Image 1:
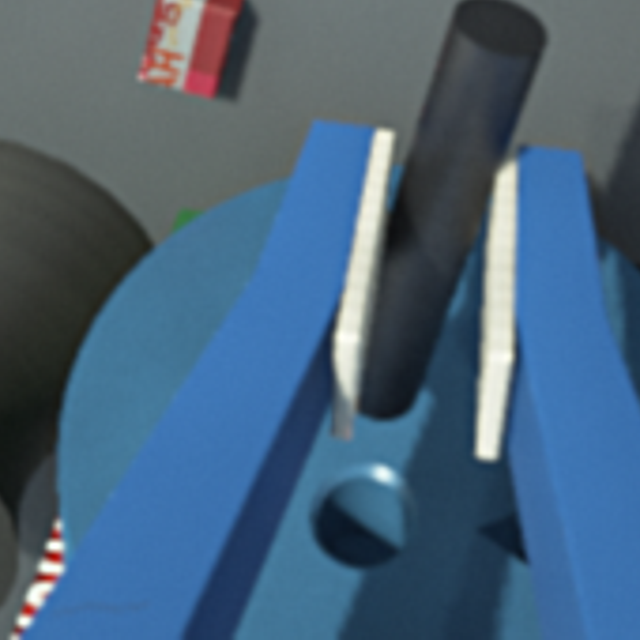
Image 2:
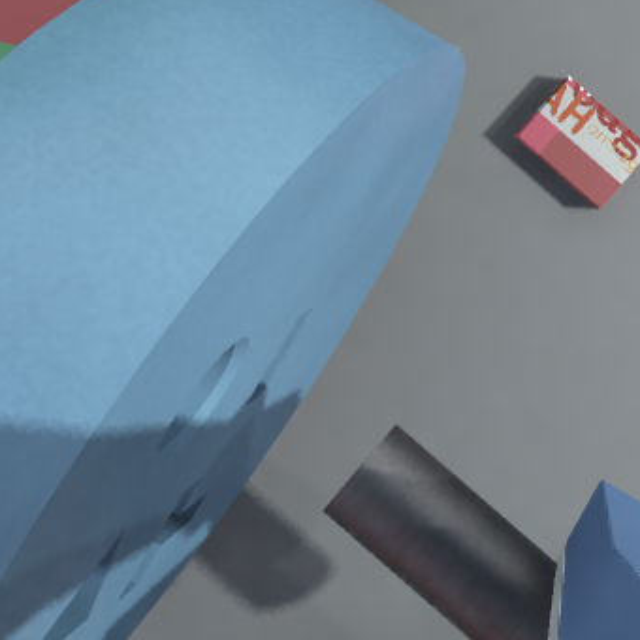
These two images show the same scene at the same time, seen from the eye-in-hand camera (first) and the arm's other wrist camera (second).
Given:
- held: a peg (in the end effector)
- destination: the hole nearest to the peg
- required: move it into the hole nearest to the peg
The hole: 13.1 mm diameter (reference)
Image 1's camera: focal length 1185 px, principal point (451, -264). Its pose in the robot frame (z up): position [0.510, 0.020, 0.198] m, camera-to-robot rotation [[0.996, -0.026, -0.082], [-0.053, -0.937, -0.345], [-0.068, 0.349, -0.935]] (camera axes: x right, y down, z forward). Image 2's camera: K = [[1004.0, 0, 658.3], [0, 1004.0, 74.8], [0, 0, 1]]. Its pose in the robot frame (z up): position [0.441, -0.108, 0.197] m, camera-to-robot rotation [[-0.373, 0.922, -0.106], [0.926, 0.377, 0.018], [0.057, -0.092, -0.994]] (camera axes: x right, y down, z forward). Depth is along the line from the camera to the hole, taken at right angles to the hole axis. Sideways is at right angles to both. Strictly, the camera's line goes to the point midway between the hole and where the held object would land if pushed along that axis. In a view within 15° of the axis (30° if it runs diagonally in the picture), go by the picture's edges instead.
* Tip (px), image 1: (377, 382)
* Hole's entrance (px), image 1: (364, 515)
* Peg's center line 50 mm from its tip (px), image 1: (474, 101)
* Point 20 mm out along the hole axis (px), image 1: (373, 410)
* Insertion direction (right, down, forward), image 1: [-0.09, 0.93, 0.35]
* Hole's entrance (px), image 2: (204, 399)
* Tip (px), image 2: (360, 466)
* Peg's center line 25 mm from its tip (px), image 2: (523, 608)
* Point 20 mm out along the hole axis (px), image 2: (361, 491)
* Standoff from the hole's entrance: 18 mm
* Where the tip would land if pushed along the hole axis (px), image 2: (224, 387)
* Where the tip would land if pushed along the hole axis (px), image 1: (369, 474)
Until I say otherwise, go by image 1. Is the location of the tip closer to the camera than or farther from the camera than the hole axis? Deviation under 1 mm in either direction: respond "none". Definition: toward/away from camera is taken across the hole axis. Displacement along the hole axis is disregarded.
Farther
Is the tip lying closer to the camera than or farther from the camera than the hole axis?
Farther
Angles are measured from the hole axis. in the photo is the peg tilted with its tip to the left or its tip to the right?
left
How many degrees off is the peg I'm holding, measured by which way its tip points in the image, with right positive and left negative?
-10°
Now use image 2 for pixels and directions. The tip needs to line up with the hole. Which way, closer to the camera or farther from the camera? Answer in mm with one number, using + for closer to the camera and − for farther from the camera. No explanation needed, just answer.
6
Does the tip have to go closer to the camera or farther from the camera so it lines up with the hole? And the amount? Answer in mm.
Closer, 6 mm
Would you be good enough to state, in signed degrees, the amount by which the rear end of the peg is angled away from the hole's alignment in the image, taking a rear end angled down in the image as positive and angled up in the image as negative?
+10°
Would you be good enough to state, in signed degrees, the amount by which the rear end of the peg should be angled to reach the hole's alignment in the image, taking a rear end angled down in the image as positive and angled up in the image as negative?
-10°
